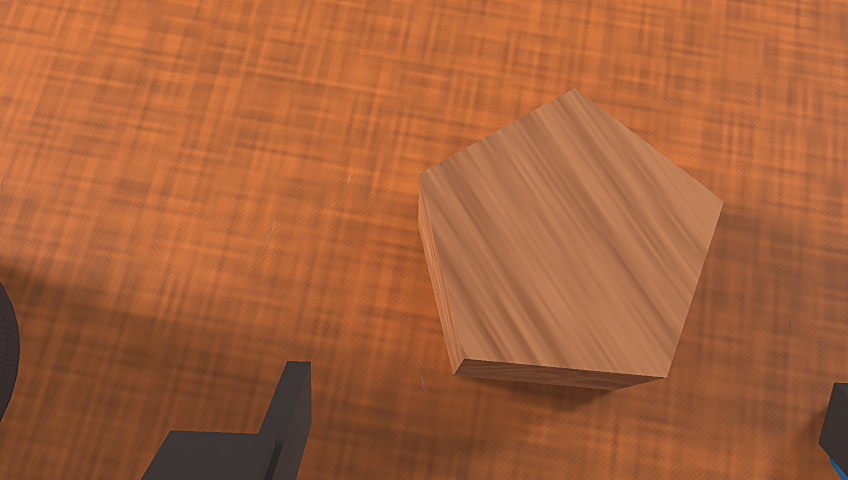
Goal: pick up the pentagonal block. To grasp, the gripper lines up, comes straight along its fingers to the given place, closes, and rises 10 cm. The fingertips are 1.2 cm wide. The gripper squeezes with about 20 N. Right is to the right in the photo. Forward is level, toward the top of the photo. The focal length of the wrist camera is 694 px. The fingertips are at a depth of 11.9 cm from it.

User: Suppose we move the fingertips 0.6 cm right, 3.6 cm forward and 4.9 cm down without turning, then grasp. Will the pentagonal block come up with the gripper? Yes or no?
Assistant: Yes

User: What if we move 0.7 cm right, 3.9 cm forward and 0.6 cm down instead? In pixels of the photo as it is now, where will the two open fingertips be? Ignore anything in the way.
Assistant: (359, 189) and (809, 207)

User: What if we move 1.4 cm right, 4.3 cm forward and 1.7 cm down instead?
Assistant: (399, 188) and (812, 205)

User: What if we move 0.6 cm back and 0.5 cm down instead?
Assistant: (314, 427) and (814, 446)
